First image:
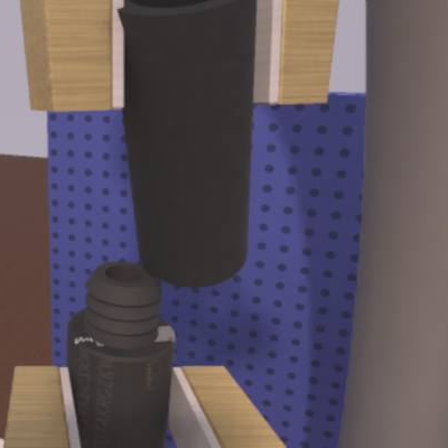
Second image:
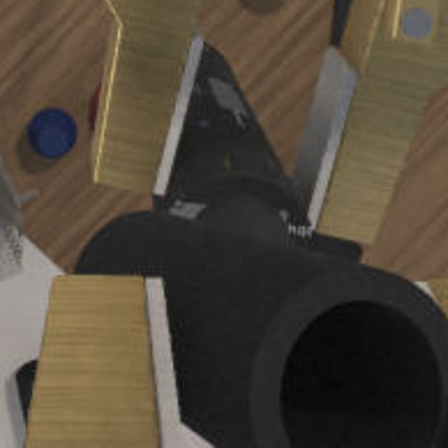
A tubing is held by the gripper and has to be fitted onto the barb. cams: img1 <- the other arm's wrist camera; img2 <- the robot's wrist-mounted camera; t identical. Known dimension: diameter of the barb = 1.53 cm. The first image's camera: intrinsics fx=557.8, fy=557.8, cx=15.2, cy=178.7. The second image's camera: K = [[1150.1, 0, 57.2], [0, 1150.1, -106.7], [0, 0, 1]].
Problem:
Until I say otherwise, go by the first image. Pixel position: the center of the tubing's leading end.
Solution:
(191, 249)
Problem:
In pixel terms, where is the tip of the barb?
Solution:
(124, 273)
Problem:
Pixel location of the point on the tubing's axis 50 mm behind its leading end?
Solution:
(181, 14)
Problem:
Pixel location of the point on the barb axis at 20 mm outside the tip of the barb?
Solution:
(130, 178)
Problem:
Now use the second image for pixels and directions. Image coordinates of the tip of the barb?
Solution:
(251, 283)
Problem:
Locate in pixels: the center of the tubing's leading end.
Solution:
(146, 293)
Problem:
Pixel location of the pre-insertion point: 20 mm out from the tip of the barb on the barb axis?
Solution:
(277, 358)
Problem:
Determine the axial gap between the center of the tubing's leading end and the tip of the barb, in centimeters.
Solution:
0.4 cm
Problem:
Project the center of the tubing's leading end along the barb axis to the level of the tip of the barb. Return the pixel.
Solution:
(144, 279)
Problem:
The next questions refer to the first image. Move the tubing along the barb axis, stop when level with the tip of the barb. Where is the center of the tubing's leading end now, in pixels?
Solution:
(189, 268)
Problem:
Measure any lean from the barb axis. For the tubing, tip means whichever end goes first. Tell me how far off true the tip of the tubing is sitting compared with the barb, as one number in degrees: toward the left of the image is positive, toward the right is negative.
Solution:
-7°
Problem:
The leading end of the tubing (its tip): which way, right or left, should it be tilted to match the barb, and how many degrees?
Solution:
Left, 7°
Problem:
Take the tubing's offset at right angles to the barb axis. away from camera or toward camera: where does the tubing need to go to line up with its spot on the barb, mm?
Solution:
toward camera, 7 mm
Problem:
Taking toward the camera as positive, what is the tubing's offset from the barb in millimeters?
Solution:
-7 mm
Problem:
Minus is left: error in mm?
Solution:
13 mm
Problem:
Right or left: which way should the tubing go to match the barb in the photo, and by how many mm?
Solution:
Left, 13 mm
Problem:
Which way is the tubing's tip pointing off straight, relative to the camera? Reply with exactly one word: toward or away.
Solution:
away
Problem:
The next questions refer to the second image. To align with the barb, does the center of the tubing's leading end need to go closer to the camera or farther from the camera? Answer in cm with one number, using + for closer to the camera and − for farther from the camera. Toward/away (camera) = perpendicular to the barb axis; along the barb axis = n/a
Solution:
-0.4
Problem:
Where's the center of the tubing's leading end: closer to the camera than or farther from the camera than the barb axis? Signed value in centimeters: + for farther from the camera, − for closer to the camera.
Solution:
-0.4
